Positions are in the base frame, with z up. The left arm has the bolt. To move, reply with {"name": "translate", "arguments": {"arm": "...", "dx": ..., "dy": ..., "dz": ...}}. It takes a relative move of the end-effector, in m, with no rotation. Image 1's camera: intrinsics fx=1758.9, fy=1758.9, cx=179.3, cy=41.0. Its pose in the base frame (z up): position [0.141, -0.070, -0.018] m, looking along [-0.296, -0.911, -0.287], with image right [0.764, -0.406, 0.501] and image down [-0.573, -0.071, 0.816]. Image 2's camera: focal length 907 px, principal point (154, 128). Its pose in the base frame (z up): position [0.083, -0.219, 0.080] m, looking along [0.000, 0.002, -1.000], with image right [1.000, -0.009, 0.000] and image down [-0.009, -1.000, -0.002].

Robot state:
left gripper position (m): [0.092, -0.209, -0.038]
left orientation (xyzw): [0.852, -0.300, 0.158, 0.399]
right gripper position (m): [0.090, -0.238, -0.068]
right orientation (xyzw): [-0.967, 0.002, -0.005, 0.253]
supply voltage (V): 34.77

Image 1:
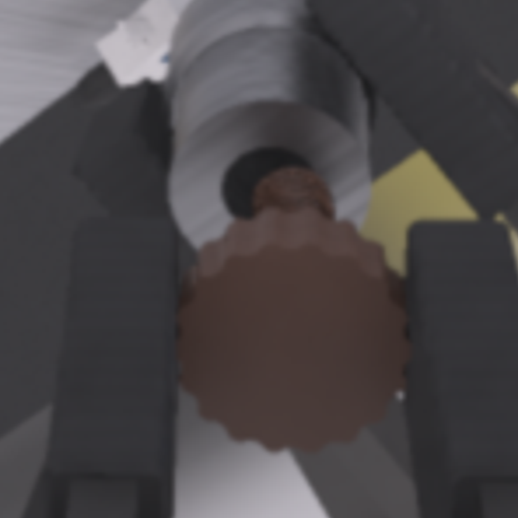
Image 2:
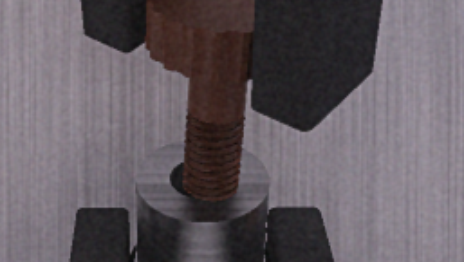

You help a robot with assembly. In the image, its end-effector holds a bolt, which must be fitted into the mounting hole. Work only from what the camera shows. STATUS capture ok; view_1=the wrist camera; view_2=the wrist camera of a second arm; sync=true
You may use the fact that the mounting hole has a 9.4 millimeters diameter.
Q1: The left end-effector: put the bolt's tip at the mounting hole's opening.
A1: {"name": "translate", "arguments": {"arm": "left", "dx": -0.001, "dy": 0.001, "dz": -0.002}}
